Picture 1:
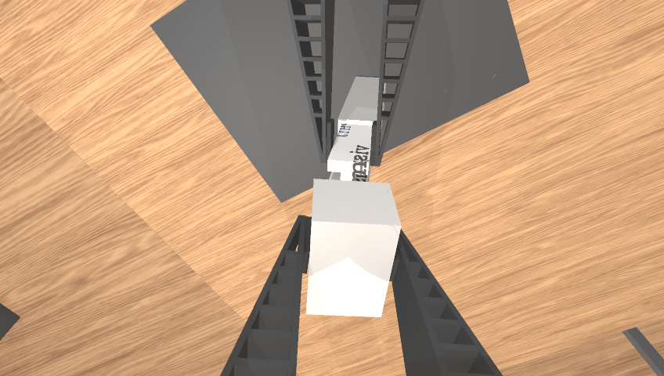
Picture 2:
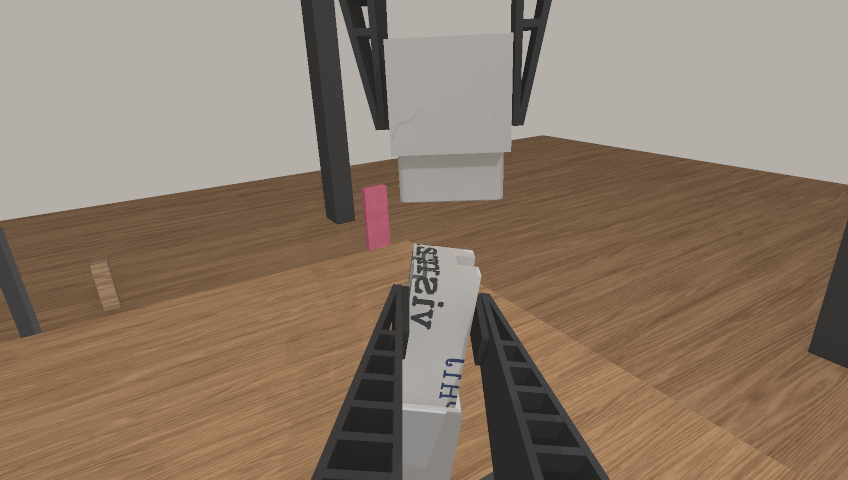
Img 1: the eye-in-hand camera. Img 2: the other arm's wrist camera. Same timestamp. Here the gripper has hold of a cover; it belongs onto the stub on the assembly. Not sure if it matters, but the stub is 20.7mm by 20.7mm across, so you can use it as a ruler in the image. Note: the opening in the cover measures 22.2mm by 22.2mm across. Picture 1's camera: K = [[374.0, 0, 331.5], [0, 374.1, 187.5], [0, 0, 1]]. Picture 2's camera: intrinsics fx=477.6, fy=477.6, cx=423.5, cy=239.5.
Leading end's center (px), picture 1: (344, 207)
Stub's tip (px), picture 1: (347, 179)
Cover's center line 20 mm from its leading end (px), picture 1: (346, 234)
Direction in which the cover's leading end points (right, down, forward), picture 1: [-0.02, -0.53, 0.85]
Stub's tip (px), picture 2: (445, 258)
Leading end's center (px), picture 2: (450, 189)
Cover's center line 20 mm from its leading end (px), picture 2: (449, 123)
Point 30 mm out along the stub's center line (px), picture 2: (460, 167)
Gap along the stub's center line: 0.0226 m
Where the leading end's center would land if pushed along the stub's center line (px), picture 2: (440, 255)
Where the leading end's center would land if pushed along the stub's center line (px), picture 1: (350, 183)
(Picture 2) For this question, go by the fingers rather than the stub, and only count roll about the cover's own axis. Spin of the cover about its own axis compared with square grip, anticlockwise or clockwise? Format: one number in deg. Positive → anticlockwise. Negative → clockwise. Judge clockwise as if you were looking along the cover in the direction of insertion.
+3
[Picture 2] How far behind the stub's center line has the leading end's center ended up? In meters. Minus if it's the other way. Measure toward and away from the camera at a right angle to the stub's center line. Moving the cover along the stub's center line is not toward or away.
+0.0019
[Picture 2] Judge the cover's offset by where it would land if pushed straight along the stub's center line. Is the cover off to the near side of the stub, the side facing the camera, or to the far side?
far
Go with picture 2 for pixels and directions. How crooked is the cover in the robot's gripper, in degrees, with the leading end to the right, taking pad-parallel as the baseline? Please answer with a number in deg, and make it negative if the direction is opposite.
0
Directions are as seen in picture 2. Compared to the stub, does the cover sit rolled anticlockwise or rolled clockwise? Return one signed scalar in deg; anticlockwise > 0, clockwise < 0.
-4
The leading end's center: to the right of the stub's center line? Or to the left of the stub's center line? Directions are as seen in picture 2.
Left
